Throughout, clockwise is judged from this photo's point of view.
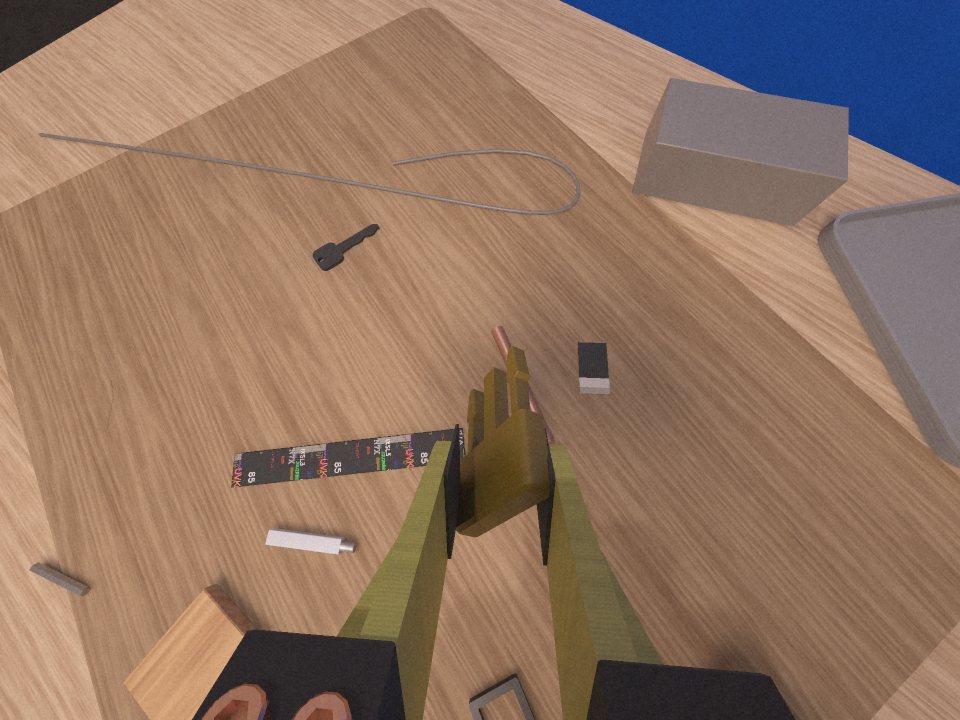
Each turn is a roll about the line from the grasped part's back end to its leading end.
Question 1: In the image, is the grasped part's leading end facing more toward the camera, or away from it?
Away
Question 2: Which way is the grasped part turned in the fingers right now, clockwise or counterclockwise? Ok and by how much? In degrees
Clockwise, 32 degrees
